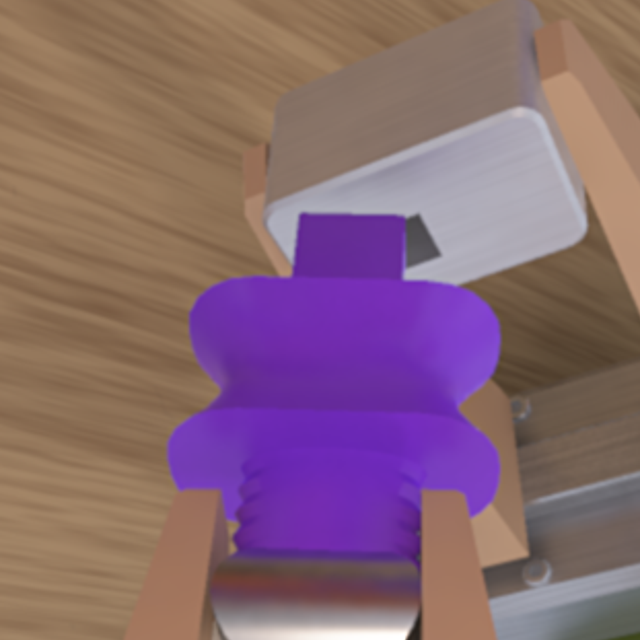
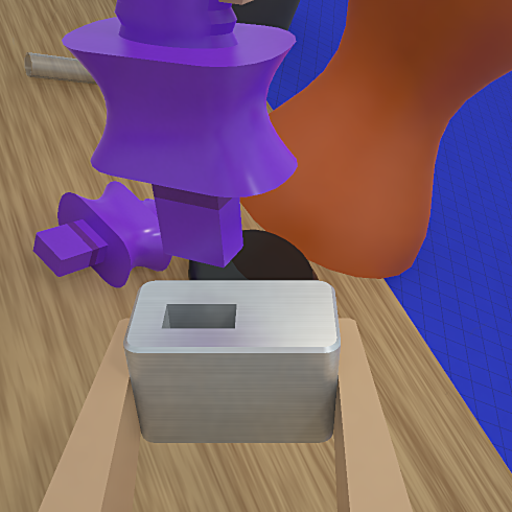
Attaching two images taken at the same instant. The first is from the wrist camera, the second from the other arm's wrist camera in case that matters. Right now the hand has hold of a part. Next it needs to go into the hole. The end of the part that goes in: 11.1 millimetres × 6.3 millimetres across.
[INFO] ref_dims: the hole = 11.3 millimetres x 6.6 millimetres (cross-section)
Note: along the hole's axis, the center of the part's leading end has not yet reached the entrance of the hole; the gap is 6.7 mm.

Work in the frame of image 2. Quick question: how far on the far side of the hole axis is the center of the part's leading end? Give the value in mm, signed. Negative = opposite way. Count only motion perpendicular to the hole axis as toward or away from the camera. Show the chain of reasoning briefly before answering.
Image 2: leading end at (203, 251), hole at (200, 316)
Image 1: leading end at (353, 236), hole at (385, 251)
Let g be the gap along the axis, d the offset away from image 2's camera, and s the offset to the right in image 2
s ≈ 1.5 mm
In image 2 it looks 10.2 mm out along the axis: 0.81 g + 0.59 d - 0.01 s = 10.2
In image 1 it looks -1.4 mm out along the axis: 0.65 g - 0.62 d - 0.44 s = -1.4
Solving: g = 6.7 mm, d = 8.2 mm
So: 8.2
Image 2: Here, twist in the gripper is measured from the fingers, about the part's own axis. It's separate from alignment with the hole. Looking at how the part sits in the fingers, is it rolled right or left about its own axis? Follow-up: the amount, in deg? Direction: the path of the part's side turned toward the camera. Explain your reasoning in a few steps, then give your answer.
Across its leading end, its midline runs from (175, 244) to (232, 258)
Square in the fingers, that would run from (175, 244) to (232, 258)
So it's rolled about 0°
So: 0°
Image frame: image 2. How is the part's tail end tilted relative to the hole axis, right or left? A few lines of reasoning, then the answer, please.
Leading end at (203, 251)
30 mm back along its center line: (178, 50)
If it were straight, that would be at (186, 49)
The difference has a component of 7.9 px left
At about 7.76 px/mm, that's 7.9 / 7.76 = 1.0 mm
Its tail end leans asin(1.0 / 30) = 2° that way, so its leading end points right
So: Left
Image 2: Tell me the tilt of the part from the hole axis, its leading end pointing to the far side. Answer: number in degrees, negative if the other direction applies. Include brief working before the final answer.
Leading end at (203, 251)
30 mm back along its center line: (178, 50)
If it were straight, that would be at (186, 49)
The difference has a component of 1.1 px to the near side
At about 2.2 px/mm, that's 1.1 / 2.2 = 0.5 mm
Its tail end leans asin(0.5 / 30) = 1° that way, so its leading end points to the far side
So: 1
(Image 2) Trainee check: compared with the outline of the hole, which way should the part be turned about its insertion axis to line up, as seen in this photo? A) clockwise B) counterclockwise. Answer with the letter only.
B
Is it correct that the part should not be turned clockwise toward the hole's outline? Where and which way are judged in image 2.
Yes
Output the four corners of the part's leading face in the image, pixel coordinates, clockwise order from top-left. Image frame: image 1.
(301, 212), (403, 214), (402, 259), (305, 257)
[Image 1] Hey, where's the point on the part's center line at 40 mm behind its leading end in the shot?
(327, 547)
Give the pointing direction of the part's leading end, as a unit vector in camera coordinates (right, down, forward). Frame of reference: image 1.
[0.05, -0.86, 0.51]
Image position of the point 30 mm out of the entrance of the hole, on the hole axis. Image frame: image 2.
(181, 125)
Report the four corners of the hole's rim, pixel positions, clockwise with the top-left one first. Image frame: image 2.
(166, 303), (236, 303), (234, 328), (161, 328)
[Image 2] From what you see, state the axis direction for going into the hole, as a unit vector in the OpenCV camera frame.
[0.00, 0.75, 0.66]
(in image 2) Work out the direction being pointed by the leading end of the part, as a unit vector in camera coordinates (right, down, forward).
[0.03, 0.73, 0.68]
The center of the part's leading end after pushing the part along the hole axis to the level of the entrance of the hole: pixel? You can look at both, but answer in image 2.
(206, 286)
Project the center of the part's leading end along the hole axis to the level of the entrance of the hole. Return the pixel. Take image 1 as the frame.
(355, 194)
